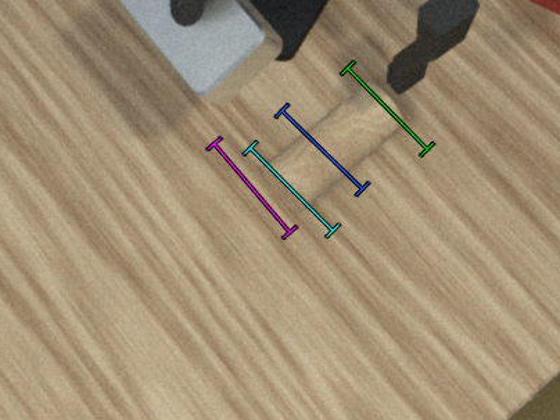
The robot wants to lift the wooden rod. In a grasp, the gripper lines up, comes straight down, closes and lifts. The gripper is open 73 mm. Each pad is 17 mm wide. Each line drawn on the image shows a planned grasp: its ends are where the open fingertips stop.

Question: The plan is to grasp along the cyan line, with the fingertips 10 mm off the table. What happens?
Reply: It's held firmly, and lifts cleanly.
